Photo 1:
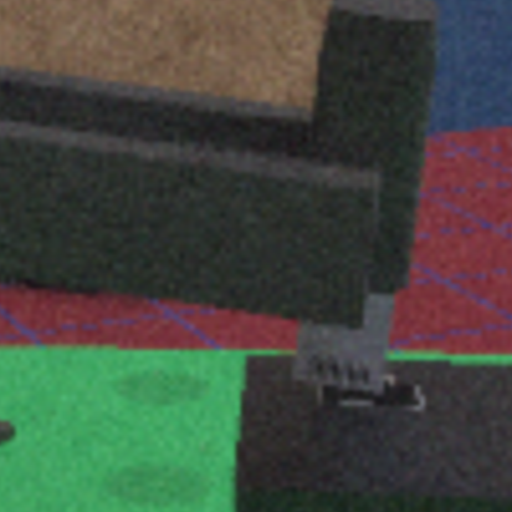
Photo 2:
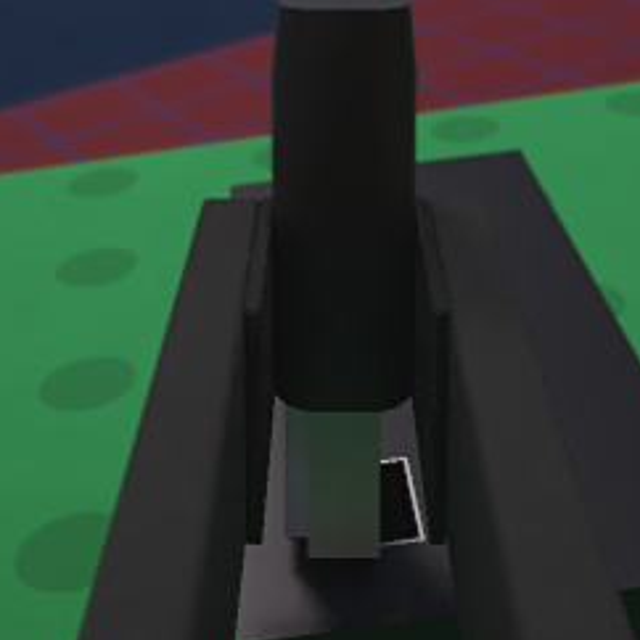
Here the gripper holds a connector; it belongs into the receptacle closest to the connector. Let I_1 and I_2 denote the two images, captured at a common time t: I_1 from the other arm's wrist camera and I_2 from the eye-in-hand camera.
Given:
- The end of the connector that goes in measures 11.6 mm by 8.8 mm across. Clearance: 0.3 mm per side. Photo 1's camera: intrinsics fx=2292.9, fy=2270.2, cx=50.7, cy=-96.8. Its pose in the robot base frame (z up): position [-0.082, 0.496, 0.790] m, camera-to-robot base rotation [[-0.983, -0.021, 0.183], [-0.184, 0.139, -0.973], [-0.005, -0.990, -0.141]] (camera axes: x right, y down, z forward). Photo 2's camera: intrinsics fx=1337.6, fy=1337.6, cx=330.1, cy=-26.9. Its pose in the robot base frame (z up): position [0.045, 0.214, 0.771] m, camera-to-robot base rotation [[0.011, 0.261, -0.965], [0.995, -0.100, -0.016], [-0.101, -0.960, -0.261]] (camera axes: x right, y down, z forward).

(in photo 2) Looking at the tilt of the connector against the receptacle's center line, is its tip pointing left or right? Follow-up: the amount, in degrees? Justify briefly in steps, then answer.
Tip at x=343, y=524
30 mm back along its center line: x=343, y=225
If it were straight, that would be at x=310, y=241
The difference has a component of 34.8 px right
At about 10.94 px/mm, that's 34.8 / 10.94 = 3.2 mm
Its upper end leans asin(3.2 / 30) = 6° that way, so its tip points left
=> Left, 6 degrees
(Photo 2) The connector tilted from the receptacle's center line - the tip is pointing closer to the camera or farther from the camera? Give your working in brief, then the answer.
Tip at x=343, y=524
30 mm back along its center line: x=343, y=225
If it were straight, that would be at x=310, y=241
The difference has a component of 14.6 px farther from the camera
At about 4.89 px/mm, that's 14.6 / 4.89 = 3.0 mm
Its upper end leans asin(3.0 / 30) = 6° that way, so its tip points closer to the camera
=> Closer
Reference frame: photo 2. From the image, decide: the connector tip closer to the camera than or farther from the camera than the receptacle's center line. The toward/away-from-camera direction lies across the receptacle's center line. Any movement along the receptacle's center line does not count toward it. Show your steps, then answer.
Photo 2: tip at x=343, y=524, receptacle at x=375, y=502
Photo 1: tip at x=339, y=376, receptacle at x=370, y=394
Let g be the gap along the axis, d the offset away from photo 2's camera, and s the offset to the right in photo 2
s ≈ -3.4 mm
In photo 2 it looks -1.6 mm out along the axis: 0.8 g + 0.6 d + 0.01 s = -1.6
In photo 1 it looks -4.0 mm across the axis (right is positive): 1.0 d = -4.0
Solving: g = 1.0 mm, d = -4.0 mm
=> Closer
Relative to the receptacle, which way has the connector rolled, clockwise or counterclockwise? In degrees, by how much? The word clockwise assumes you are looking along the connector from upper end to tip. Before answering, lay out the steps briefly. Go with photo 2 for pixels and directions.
Across its tip, its midline runs from x=297, y=524 to x=388, y=524
Matched to the receptacle, that would run from x=297, y=526 to x=388, y=522
So it's rolled about 4° clockwise
=> Clockwise, 4 degrees
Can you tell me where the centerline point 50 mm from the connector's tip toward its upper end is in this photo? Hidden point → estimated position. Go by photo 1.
x=383, y=15
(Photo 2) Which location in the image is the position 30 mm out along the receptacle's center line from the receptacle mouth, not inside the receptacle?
x=345, y=227
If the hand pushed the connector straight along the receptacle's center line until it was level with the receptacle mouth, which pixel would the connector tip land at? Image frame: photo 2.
x=344, y=533
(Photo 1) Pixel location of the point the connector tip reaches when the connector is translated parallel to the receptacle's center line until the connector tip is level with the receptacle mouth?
x=339, y=384
